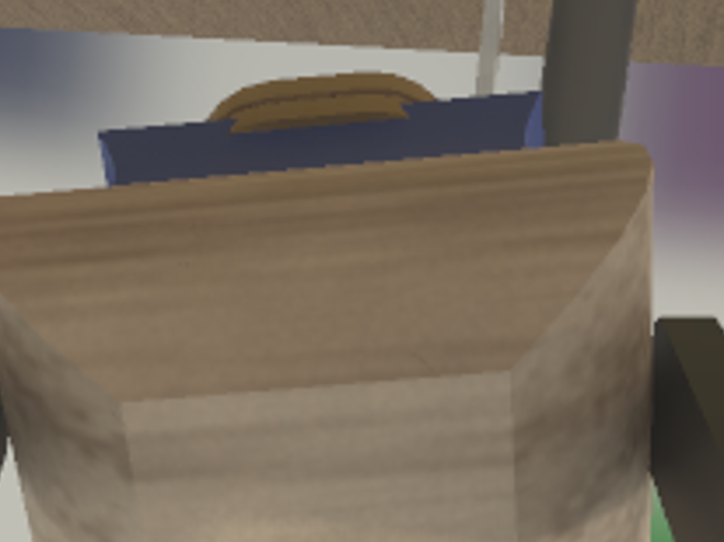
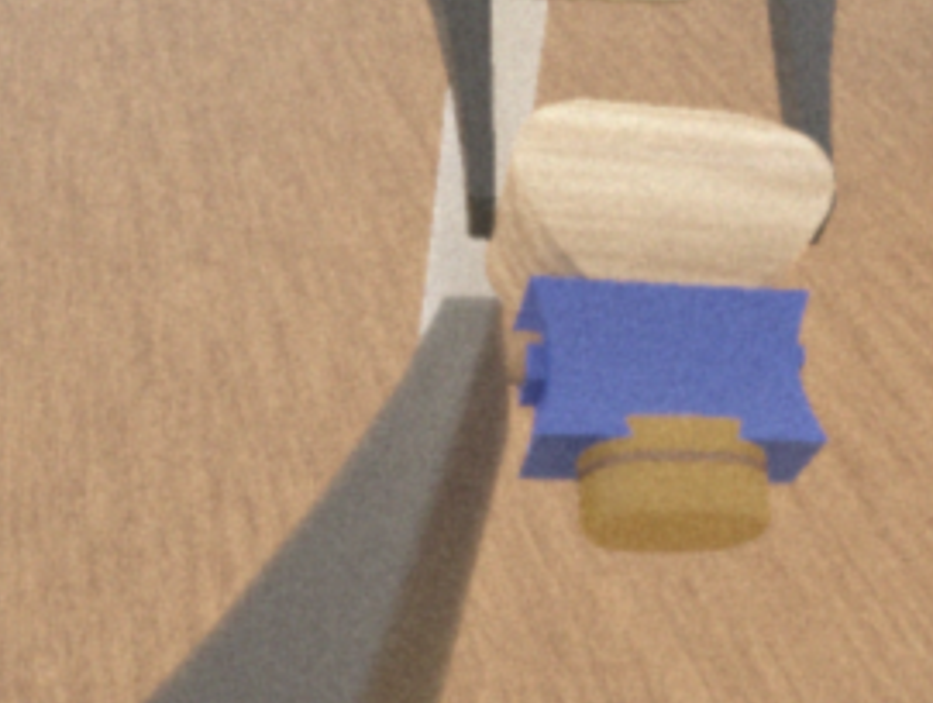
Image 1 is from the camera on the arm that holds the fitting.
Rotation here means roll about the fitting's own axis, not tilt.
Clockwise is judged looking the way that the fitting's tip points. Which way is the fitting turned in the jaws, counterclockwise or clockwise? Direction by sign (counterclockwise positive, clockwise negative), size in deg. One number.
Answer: +5.5

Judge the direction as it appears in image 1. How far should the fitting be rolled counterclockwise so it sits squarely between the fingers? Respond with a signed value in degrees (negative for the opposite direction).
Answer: -5.5

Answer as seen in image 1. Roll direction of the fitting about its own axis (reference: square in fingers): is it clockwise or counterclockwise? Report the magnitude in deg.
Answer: Counterclockwise, 5.5°
